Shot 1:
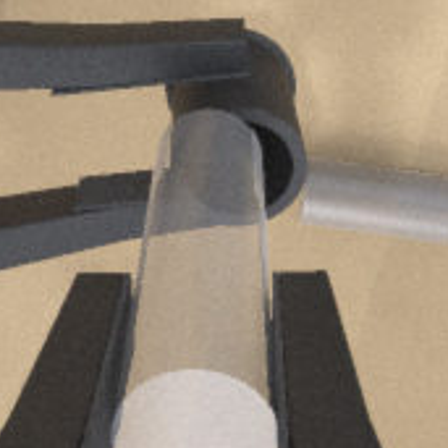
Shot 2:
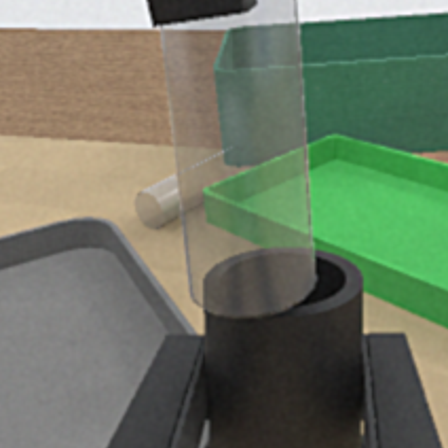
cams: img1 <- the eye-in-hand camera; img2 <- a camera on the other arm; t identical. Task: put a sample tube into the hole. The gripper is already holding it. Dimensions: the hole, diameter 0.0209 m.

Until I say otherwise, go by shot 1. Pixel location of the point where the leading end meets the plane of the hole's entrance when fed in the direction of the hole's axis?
(209, 152)
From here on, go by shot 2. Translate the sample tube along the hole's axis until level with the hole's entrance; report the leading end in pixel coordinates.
(253, 292)
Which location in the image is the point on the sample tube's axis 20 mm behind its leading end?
(242, 168)
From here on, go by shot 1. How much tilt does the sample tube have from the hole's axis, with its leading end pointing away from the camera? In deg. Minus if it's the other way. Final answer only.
3
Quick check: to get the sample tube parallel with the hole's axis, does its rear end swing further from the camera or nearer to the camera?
further
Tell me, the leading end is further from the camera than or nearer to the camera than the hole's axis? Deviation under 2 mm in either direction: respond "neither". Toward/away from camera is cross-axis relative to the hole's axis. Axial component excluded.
nearer
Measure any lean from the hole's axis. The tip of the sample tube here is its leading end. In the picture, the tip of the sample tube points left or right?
right
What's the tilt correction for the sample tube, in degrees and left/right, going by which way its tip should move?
3° left
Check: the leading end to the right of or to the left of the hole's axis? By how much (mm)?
5.5 mm left
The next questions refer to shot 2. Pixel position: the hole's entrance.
(283, 278)
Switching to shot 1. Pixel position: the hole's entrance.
(239, 168)
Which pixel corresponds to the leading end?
(209, 154)
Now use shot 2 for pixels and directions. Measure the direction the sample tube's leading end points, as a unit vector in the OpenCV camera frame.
[0.05, 0.97, 0.25]
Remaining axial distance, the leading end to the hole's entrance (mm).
0.7 mm
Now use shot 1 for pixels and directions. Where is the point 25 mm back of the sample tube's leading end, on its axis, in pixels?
(205, 229)
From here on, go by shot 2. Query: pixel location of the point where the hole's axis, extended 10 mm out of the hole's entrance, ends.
(282, 220)
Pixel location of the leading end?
(253, 288)
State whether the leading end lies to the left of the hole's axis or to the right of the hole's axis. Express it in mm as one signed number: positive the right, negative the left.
-4.8
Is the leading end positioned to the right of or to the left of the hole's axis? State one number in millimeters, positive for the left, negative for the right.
4.8
